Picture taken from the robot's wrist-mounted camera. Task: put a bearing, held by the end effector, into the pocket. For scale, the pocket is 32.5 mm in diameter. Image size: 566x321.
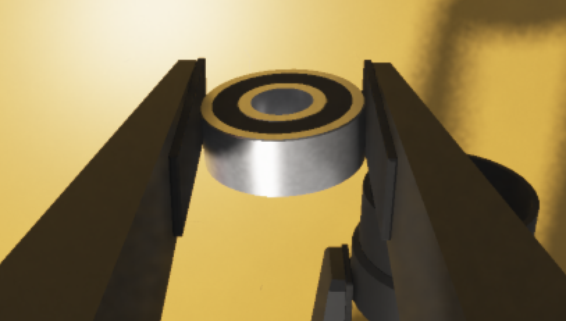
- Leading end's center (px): [285, 153]
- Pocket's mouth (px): [449, 190]
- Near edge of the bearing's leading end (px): [273, 196]
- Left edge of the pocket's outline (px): [369, 184]
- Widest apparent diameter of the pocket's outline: 165 px
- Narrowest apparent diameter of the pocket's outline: 80 px
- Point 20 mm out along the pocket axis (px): [460, 100]
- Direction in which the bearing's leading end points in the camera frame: [0.06, 0.89, 0.45]
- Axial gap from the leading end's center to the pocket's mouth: 0.0084 m
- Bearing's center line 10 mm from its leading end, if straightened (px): [285, 107]
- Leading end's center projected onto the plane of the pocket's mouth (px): [284, 190]
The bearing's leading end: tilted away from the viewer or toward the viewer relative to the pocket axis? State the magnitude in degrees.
Away, 1.7 degrees
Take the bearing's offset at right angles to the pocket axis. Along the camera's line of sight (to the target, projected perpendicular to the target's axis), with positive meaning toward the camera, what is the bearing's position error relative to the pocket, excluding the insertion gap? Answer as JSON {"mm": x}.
{"mm": 5.1}
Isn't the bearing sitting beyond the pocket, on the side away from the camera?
No
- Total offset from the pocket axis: 0.0335 m
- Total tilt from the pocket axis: 3.9 degrees
